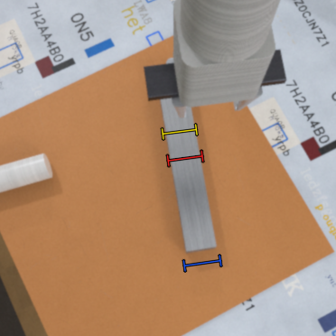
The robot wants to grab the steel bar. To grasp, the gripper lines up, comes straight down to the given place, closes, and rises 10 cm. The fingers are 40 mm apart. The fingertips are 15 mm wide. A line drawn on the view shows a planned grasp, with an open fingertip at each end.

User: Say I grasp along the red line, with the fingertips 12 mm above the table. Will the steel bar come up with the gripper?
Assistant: Yes.
